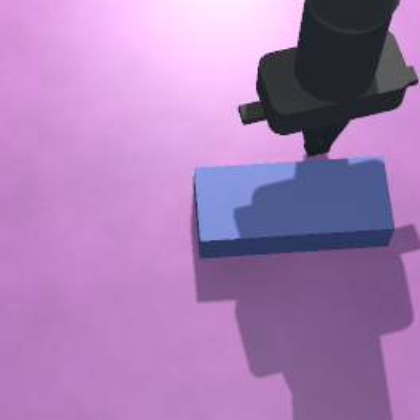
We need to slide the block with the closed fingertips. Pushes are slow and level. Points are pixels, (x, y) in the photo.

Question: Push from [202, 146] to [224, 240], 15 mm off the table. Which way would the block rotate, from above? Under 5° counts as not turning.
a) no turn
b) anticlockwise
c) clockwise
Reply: b
